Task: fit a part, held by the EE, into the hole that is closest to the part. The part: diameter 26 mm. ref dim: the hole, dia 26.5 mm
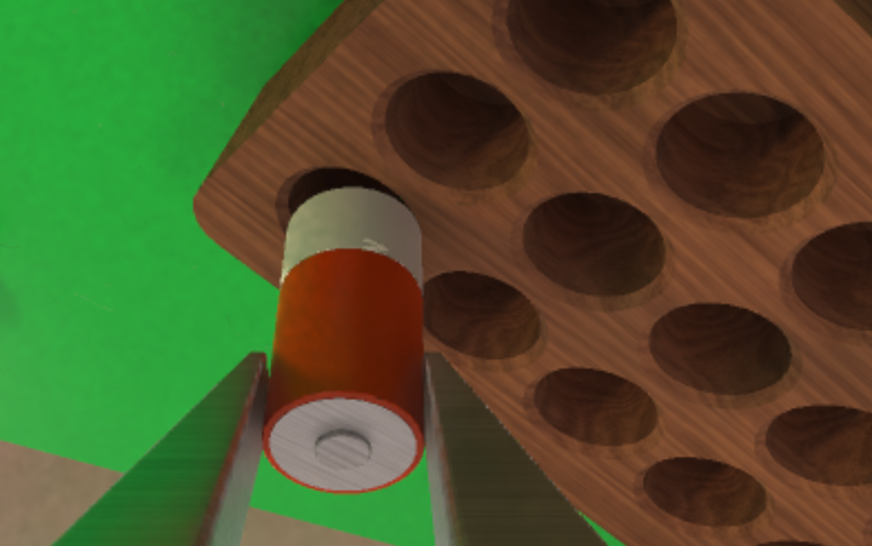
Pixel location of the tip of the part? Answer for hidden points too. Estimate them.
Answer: [354, 238]

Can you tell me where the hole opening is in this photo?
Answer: [347, 225]

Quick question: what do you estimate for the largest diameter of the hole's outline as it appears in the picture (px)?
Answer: 134 px

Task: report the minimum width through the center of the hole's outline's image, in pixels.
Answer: 89 px

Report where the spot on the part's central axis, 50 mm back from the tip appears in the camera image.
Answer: [342, 446]

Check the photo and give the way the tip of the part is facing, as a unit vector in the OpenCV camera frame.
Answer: [0.02, -0.66, 0.75]

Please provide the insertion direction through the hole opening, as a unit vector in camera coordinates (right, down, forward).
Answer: [0.31, -0.68, 0.67]

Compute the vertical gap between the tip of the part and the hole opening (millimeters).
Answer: 5 mm

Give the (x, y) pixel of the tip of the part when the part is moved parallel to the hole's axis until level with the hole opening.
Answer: [362, 221]

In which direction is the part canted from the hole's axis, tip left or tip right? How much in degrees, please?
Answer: Left, 14 degrees

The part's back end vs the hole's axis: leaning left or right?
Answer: Right

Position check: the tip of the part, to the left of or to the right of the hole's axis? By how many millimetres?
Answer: Right, 2 mm

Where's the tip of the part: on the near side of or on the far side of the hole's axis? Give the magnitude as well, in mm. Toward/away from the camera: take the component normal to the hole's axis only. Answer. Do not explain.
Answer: Near side, 3 mm

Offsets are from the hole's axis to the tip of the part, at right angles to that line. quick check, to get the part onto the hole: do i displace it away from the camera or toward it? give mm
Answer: away from the camera, 3 mm

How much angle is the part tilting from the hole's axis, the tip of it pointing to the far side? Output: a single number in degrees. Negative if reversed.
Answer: 9
